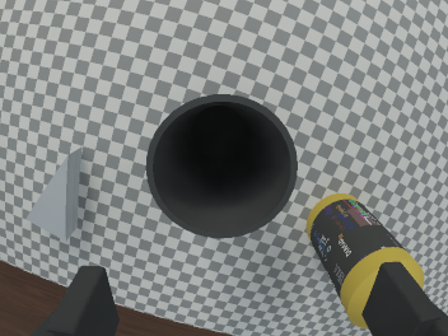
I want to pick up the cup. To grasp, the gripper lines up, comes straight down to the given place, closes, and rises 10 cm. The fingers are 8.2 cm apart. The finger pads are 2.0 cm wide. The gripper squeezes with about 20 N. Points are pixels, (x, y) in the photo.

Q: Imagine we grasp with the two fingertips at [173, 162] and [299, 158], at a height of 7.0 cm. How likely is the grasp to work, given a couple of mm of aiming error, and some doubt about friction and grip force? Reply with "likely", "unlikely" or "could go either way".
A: unlikely
